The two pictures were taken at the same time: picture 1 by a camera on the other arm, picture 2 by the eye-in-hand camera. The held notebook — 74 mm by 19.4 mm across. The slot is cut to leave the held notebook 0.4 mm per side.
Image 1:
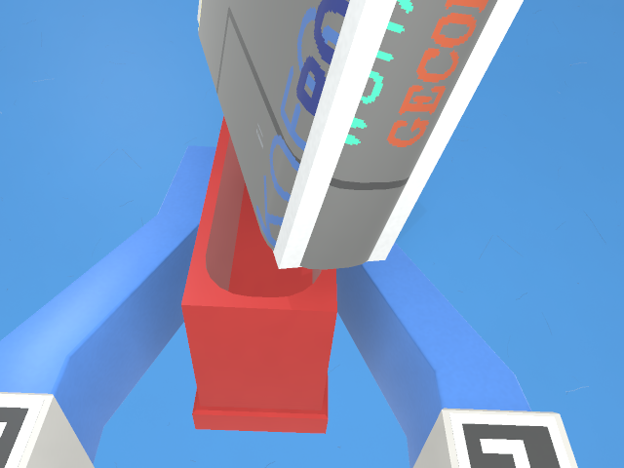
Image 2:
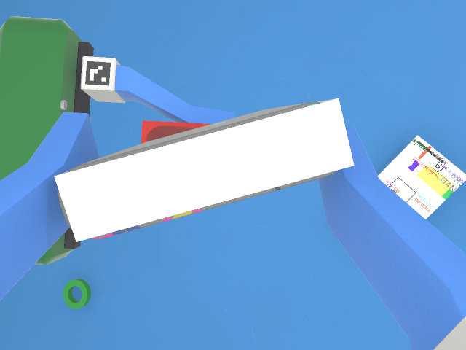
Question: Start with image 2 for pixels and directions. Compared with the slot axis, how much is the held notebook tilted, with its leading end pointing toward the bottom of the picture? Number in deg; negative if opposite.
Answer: -11
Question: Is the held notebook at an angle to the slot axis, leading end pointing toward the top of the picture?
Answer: Yes
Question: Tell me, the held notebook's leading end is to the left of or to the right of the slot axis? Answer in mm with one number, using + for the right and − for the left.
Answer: -3.9
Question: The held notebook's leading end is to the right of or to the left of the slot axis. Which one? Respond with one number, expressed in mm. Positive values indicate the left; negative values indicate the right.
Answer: 3.9
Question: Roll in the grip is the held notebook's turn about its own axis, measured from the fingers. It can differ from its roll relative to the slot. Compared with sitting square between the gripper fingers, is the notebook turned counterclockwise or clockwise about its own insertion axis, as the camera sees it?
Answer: Counterclockwise
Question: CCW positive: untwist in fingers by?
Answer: -18°
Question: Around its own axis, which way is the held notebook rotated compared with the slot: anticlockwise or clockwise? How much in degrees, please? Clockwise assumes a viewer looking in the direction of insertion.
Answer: Anticlockwise, 18°
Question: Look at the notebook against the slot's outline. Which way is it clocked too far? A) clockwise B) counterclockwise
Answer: B
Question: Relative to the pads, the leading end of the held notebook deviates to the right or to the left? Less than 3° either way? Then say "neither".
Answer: neither
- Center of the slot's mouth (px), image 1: [274, 154]
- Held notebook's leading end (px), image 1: [274, 118]
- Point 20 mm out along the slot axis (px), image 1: [276, 68]
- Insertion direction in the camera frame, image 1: [-0.07, 0.70, 0.71]
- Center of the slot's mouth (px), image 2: [219, 148]
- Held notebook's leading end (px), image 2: [211, 145]
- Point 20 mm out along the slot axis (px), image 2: [219, 143]
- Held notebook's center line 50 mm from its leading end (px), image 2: [208, 155]
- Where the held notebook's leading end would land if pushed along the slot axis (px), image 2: [211, 148]
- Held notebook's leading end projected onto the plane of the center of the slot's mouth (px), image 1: [273, 165]
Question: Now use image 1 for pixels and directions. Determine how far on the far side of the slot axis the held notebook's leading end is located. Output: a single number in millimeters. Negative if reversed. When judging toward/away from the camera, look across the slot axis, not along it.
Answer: -3.9
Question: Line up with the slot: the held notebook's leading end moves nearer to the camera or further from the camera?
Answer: Further
